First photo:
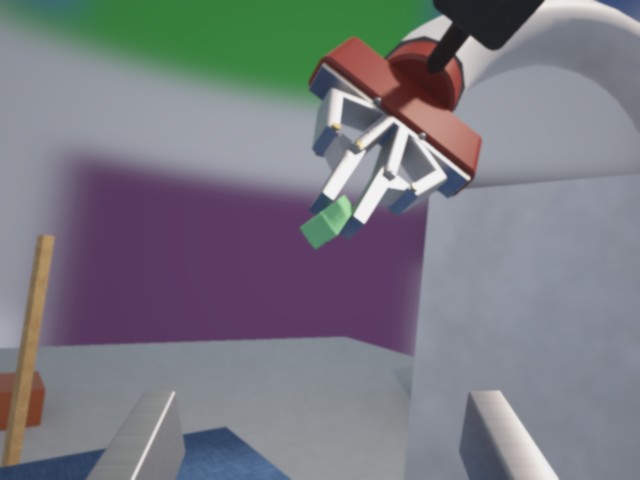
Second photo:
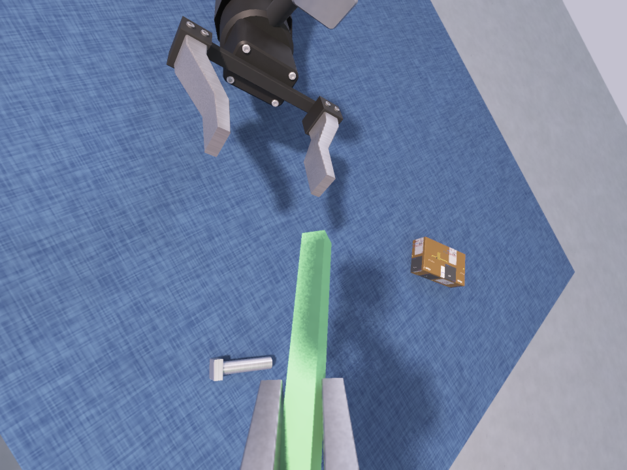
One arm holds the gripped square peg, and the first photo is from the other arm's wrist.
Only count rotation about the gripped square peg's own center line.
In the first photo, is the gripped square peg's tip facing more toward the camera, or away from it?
toward

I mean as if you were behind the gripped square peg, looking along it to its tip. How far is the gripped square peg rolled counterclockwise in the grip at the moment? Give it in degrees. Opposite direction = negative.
17

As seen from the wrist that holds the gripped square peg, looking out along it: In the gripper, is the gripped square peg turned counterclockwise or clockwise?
counterclockwise

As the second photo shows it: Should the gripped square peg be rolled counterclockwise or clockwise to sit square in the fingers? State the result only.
clockwise
